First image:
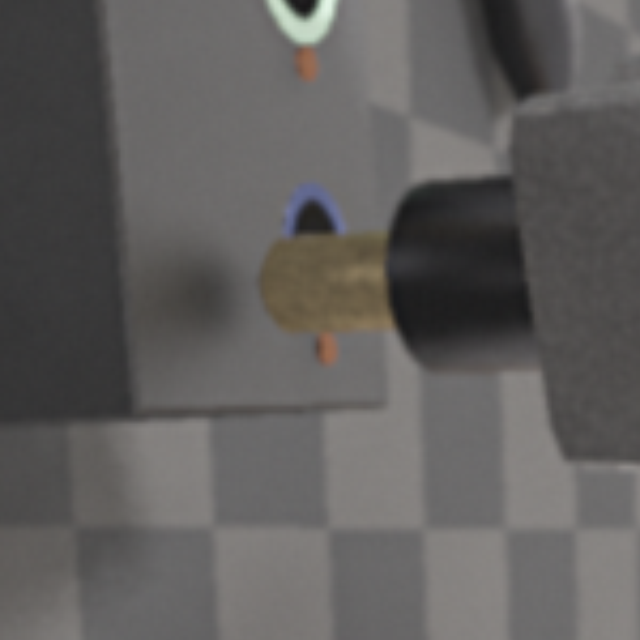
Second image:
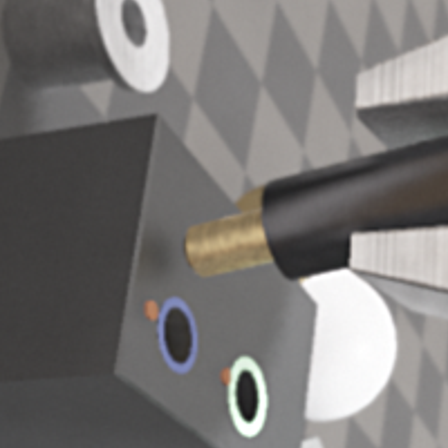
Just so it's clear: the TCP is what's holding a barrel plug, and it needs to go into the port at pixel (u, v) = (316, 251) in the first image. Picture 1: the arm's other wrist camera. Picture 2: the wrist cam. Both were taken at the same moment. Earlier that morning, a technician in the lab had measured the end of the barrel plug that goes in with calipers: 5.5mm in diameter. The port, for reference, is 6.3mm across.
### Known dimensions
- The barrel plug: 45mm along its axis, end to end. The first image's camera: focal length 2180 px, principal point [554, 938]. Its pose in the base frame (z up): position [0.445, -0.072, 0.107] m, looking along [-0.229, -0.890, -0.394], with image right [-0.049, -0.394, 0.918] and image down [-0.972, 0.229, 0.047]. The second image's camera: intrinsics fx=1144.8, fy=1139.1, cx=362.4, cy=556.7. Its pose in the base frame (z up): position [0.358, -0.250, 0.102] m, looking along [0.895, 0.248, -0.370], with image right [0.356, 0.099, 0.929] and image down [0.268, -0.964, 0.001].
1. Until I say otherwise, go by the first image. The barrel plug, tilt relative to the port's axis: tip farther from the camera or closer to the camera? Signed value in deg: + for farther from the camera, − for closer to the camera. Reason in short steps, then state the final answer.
Tip at [278, 286]
10 mm back along its center line: [421, 278]
If it were straight, that would be at [430, 273]
The difference has a component of 8.5 px closer to the camera
At about 7.76 px/mm, that's 8.5 / 7.76 = 1.1 mm
Its rear end leans asin(1.1 / 10) = 6° that way, so its tip points farther from the camera
Answer: 6
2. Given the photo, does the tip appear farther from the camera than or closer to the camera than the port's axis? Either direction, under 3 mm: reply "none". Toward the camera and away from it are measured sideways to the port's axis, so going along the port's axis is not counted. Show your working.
The first image: tip at [278, 286], port at [316, 251]
The second image: tip at [192, 253], port at [177, 335]
Let g be the gap along the axis, d the offset away from the first image's camera, and s the offset downward in the first image
s ≈ 1.8 mm
In the first image it looks -2.5 mm out along the axis: 0.88 g + 0.48 d = -2.5
In the second image it looks -8.6 mm across the axis (down is positive): 0.92 d - 0.4 s = -8.6
Solving: g = 1.8 mm, d = -8.6 mm
Answer: closer
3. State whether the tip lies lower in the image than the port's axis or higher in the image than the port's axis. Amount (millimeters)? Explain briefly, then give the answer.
Tip at [278, 286], port at [316, 251]
Gap along the axis ≈ 1.9 mm
Pushed straight in, it lands at [250, 288]
Its miss has a component of 31.4 px down in the image
Scale that way ≈ 17.23 px/mm
Offset = 31.4 / 17.23 = 1.8 mm
Answer: lower, 1.8 mm
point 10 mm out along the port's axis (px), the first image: [460, 238]
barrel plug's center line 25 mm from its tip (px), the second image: [409, 201]
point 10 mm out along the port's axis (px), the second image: [260, 328]
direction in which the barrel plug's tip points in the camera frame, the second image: [-0.92, 0.11, 0.37]
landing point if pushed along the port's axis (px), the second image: [177, 254]
